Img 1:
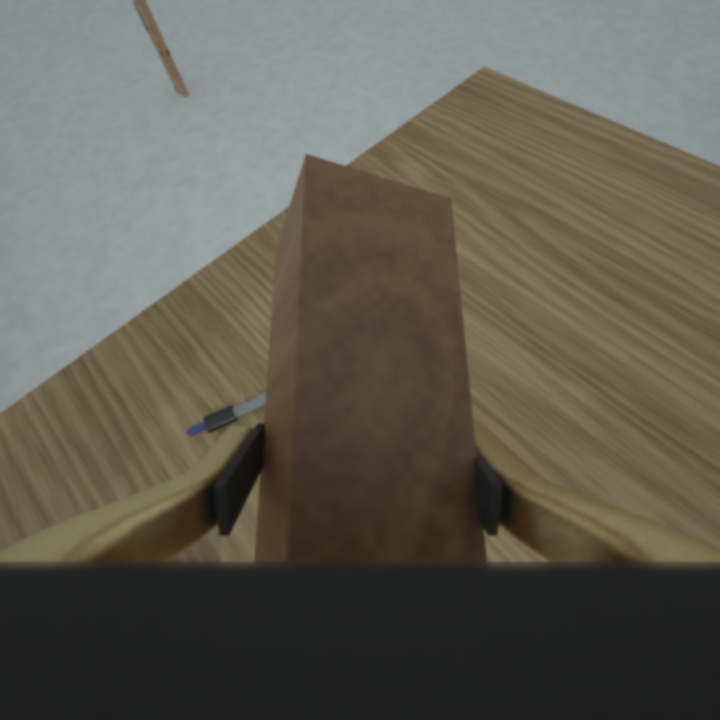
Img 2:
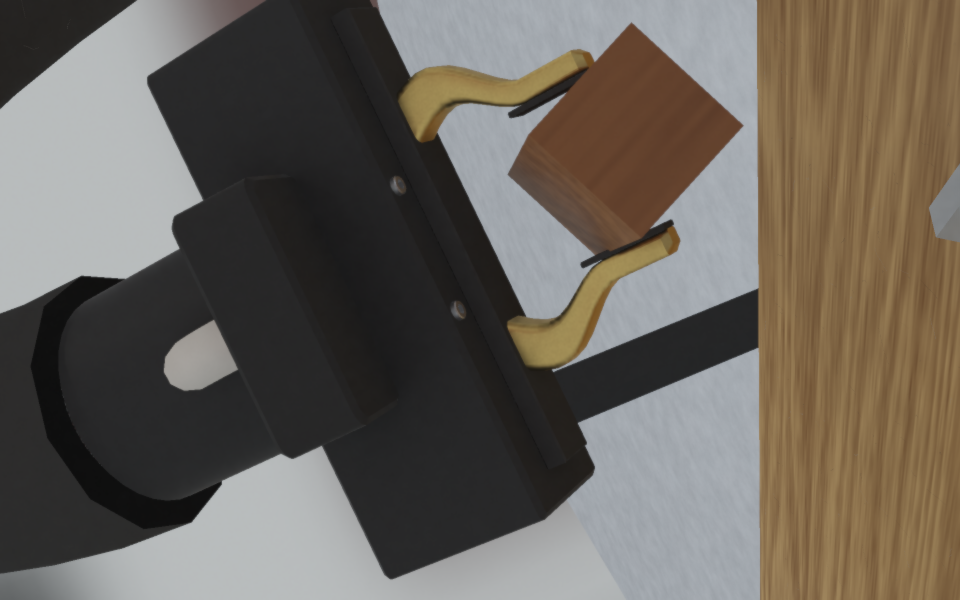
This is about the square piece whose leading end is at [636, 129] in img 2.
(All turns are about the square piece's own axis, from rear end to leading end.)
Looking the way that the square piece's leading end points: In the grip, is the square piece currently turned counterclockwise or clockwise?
Clockwise

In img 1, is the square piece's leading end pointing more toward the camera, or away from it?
Away
